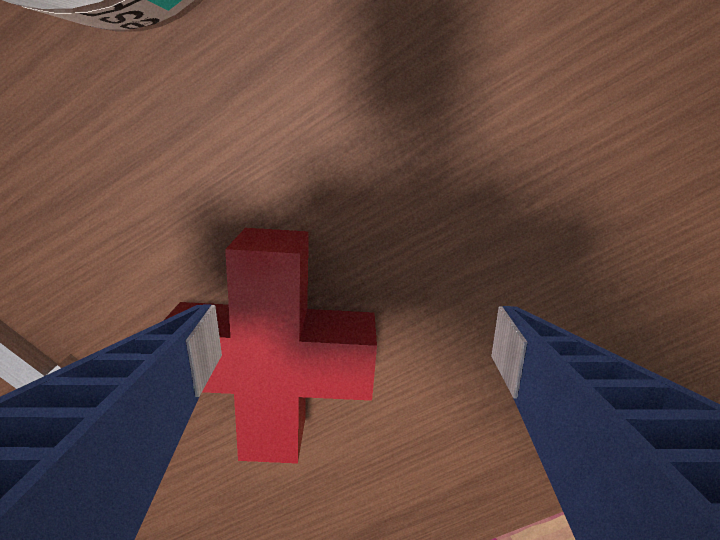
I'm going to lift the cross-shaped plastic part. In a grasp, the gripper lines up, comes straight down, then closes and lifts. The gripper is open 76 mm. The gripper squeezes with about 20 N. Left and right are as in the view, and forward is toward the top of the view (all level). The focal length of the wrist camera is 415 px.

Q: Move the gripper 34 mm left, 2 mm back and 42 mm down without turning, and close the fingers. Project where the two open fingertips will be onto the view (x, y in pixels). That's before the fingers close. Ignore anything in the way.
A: (164, 277) and (369, 278)

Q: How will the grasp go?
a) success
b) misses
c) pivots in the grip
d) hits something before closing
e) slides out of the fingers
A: a
